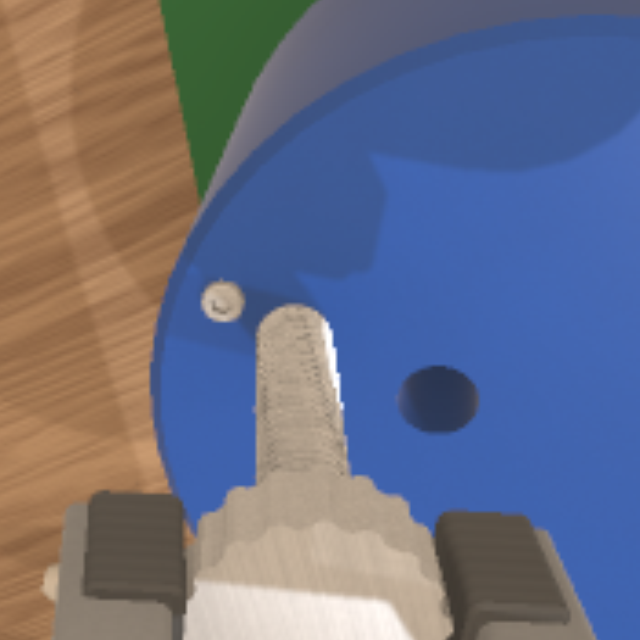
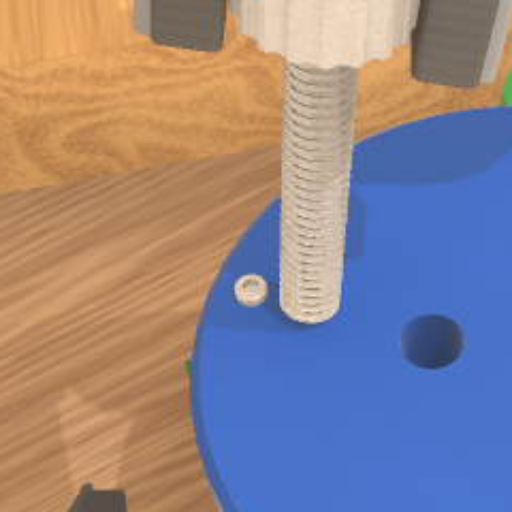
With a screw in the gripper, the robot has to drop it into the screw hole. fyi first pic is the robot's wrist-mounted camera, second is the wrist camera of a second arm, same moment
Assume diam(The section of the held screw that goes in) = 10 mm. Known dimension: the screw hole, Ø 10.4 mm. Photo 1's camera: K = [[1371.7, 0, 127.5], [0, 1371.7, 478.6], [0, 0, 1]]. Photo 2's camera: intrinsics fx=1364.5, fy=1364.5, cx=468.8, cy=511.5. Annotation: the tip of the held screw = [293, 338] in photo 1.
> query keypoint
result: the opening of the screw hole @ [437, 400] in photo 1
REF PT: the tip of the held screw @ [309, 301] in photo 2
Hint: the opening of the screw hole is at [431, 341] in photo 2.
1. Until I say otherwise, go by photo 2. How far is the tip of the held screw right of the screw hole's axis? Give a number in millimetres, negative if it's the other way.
-18.6
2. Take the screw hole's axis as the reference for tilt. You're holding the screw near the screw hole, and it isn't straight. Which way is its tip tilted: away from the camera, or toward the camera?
toward
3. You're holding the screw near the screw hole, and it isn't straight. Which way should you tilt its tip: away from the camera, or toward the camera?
away
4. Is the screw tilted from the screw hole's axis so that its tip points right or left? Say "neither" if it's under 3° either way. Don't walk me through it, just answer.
left
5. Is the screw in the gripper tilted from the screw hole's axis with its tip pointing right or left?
left
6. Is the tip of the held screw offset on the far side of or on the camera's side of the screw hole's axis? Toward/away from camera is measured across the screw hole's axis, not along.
far side
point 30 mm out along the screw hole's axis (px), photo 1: [426, 540]
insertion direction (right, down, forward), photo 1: [0.22, -0.57, 0.79]
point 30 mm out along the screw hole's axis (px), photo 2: [425, 220]
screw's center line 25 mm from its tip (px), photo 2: [315, 185]
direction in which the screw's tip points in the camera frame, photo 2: [-0.13, 0.55, 0.83]
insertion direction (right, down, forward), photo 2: [0.01, 0.45, 0.89]
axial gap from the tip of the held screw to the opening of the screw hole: 1.7 mm
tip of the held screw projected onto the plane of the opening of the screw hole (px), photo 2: [310, 307]
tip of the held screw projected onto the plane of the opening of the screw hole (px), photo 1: [295, 332]
